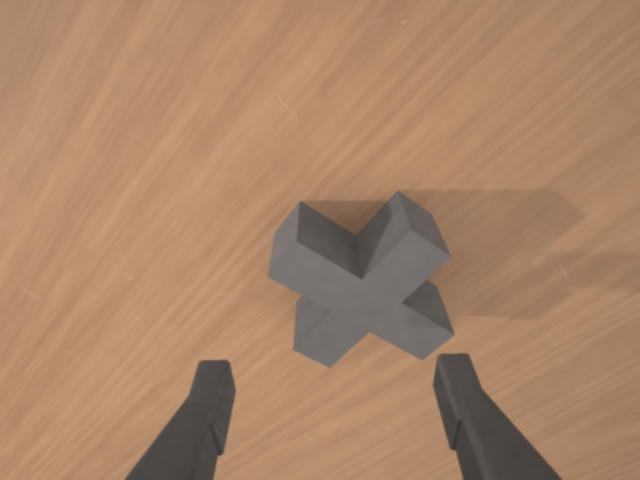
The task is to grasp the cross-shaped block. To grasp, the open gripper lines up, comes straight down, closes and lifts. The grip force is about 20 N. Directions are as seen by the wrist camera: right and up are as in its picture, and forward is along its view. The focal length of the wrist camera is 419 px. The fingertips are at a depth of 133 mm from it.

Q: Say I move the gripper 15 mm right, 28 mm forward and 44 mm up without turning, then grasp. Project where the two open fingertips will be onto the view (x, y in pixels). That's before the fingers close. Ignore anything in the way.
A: (287, 239) and (454, 233)

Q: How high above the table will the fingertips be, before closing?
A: 18 mm

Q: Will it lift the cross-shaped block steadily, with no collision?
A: No
